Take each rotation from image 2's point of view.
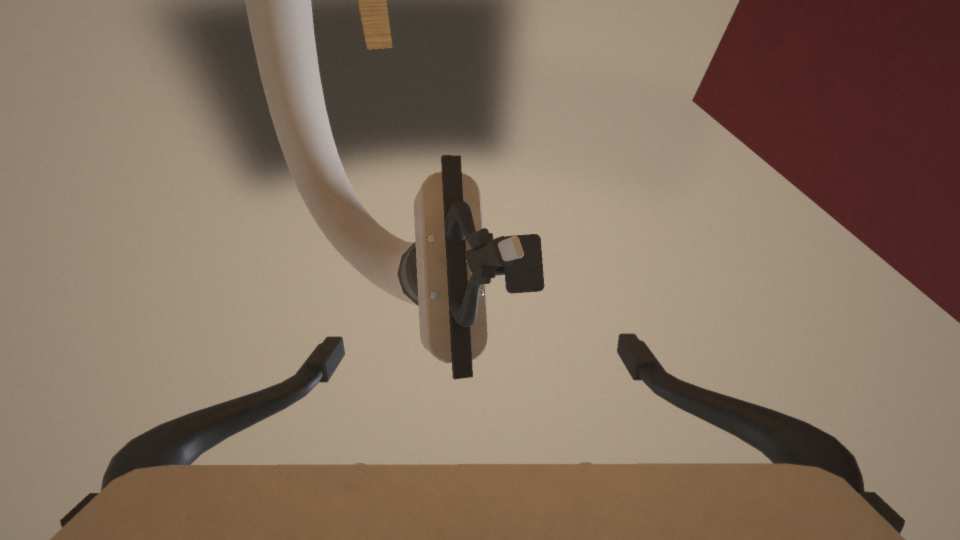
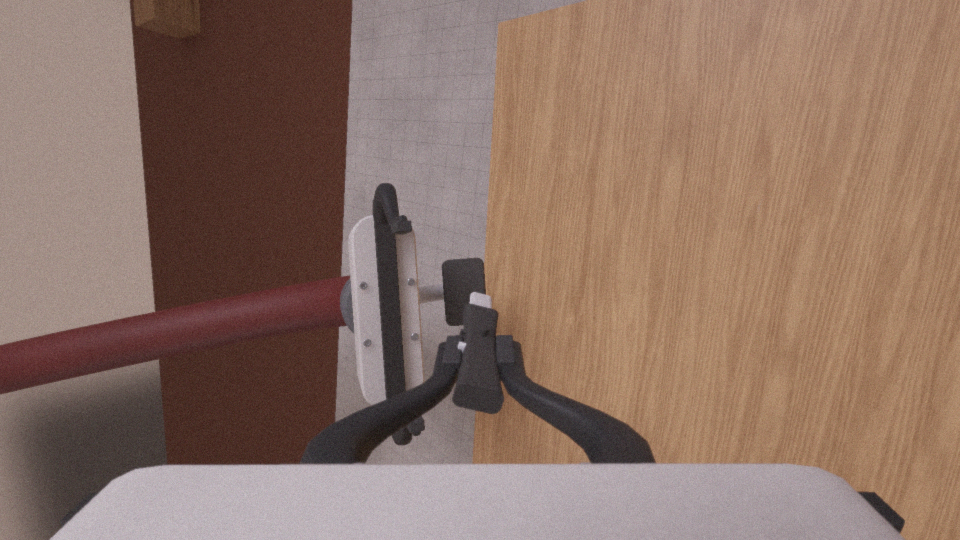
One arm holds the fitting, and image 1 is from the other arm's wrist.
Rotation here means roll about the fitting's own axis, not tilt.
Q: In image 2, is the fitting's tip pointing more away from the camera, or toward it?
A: Away
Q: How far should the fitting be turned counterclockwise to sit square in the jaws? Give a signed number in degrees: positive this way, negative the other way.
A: 16
